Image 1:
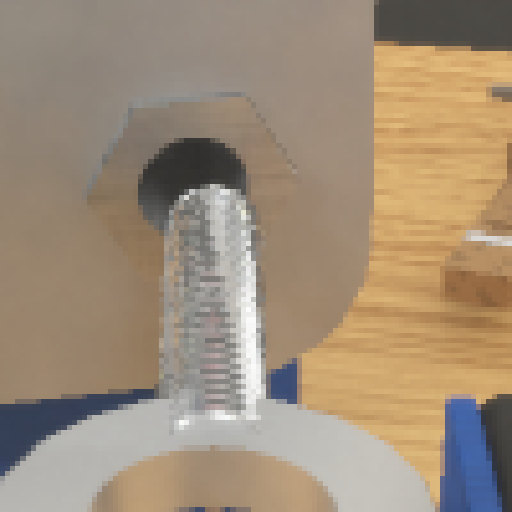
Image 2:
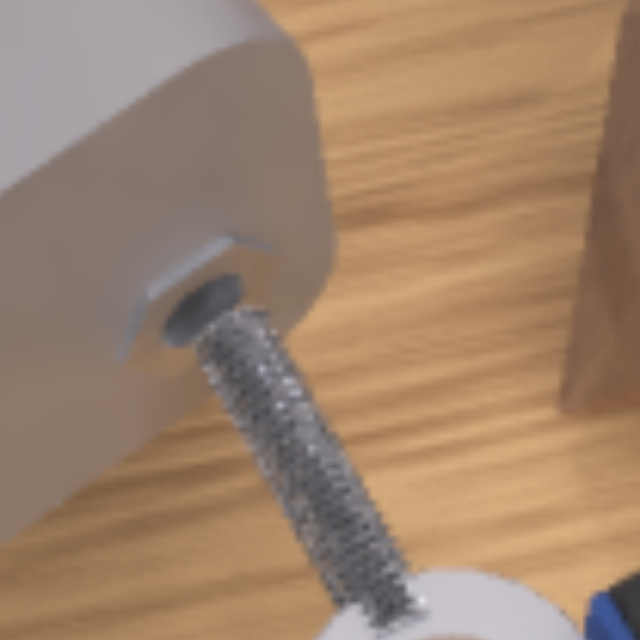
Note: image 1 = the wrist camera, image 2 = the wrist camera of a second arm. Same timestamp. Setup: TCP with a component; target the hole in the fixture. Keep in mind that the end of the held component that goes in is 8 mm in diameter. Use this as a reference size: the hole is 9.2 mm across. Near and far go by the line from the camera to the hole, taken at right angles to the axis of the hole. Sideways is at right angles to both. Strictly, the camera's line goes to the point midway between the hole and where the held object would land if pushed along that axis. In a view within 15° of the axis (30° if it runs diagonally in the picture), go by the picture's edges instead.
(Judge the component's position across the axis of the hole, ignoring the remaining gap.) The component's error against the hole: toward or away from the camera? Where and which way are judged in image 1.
Away
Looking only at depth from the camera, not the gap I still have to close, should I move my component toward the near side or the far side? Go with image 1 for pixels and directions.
Toward the near side.
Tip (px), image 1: (213, 227)
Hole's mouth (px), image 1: (193, 189)
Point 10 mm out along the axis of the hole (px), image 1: (215, 240)
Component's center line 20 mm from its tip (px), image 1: (213, 356)
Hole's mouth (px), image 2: (203, 311)
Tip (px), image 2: (229, 330)
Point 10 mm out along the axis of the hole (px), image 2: (271, 390)
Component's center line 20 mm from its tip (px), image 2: (332, 513)
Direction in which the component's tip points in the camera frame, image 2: [-0.48, -0.85, 0.20]
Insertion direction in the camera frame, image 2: [-0.63, -0.74, 0.22]
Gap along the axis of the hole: 1.7 mm
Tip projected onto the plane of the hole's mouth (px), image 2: (217, 317)
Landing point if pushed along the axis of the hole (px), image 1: (209, 219)
